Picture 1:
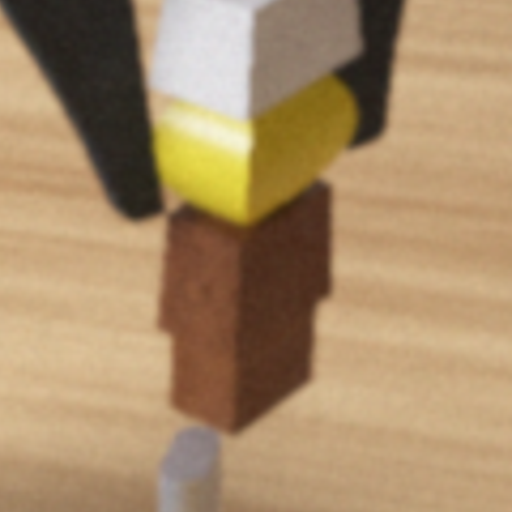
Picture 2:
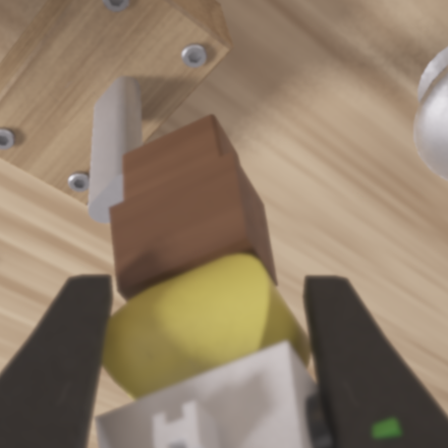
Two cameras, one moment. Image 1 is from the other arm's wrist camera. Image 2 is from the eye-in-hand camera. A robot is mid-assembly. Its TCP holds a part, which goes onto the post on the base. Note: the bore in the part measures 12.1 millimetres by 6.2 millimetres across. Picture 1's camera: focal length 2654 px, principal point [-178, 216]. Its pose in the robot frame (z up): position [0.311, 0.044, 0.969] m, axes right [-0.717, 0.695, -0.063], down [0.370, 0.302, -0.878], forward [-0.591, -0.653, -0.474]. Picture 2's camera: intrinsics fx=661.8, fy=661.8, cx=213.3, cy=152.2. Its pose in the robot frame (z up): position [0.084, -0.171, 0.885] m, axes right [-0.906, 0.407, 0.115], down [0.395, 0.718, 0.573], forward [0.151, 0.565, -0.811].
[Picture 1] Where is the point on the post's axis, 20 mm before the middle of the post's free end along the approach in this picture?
[191, 298]
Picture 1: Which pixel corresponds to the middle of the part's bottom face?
[241, 395]
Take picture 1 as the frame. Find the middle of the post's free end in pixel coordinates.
[190, 453]
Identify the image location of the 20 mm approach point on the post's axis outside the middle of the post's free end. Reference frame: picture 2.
[115, 294]
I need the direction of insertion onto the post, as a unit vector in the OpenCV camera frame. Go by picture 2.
[-0.11, -0.57, 0.81]
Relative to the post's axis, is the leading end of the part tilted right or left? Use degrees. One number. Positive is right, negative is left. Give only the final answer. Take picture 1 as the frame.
-1
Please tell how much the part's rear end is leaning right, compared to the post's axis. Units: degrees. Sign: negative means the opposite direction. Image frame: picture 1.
+1
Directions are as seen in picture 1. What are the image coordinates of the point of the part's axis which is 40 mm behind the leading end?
[255, 86]
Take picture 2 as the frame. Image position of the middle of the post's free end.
[116, 198]
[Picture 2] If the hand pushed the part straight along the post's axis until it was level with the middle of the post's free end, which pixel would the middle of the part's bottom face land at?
[180, 154]
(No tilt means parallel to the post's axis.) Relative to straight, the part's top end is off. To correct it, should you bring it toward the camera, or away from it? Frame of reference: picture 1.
away
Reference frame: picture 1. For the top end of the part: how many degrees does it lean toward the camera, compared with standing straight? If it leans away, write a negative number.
+2°
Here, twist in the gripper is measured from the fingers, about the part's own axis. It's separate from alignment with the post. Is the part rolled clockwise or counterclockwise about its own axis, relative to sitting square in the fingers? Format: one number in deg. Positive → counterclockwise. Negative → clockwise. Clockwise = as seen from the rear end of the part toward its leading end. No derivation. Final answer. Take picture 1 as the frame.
+26
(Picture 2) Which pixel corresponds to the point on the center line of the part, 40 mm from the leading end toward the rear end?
[213, 390]
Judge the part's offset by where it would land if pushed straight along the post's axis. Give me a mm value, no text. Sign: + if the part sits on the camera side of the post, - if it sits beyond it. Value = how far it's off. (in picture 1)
-11.7
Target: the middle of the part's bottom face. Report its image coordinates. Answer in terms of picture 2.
[180, 155]
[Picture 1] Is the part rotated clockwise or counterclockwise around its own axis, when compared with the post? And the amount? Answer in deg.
Clockwise, 23°
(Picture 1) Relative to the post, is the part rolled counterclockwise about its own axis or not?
No
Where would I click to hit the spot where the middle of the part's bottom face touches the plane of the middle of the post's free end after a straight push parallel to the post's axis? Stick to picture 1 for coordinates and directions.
[241, 397]
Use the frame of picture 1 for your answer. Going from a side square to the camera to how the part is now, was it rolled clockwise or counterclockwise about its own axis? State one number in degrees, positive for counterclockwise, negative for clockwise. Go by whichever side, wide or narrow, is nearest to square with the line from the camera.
-35
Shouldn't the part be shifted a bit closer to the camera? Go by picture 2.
No
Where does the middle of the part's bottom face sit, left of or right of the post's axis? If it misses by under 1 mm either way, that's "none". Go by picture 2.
Right
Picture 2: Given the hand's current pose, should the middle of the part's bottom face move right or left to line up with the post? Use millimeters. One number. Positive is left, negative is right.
+10.3
